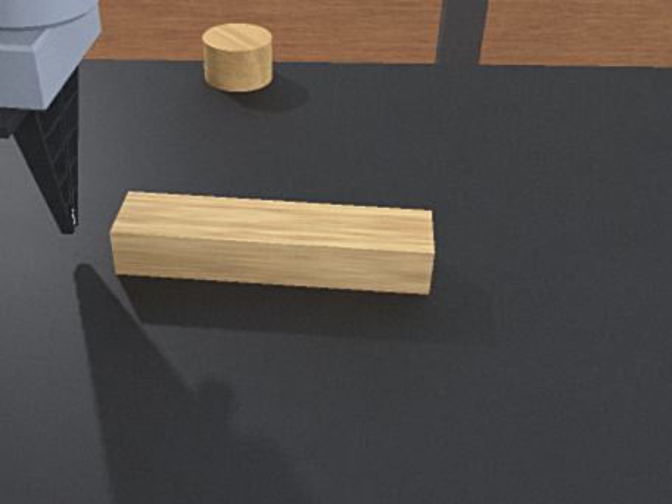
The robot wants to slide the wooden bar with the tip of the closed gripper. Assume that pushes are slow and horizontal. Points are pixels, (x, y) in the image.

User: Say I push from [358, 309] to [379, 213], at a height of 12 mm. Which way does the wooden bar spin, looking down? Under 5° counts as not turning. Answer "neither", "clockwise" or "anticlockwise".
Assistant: anticlockwise
